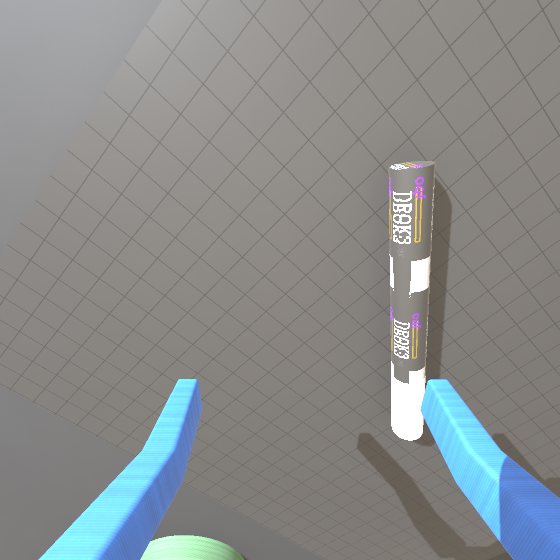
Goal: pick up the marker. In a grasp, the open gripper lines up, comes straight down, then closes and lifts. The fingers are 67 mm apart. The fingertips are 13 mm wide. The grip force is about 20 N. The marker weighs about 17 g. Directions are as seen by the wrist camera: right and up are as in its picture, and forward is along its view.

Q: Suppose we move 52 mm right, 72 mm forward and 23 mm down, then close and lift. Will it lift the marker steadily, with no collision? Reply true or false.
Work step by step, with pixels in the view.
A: Open fingertips: (333, 390) and (461, 390)
Their height above the table: 7 mm
Way in: clear.
The fingers overlap it by 9 mm from their tips.
Width at the pads: 17 mm
Once gripped, the pads press on it head-on.
Weight: about 17 g
Center of mass: (408, 323), 43 mm horizontally from the middle of where it's gripped
The pads can hold that.
Answer: true

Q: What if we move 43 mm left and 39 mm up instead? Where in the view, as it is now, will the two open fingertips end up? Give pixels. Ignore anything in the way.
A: (56, 265) and (279, 265)

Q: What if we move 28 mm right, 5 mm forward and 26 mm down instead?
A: (293, 473) and (505, 473)
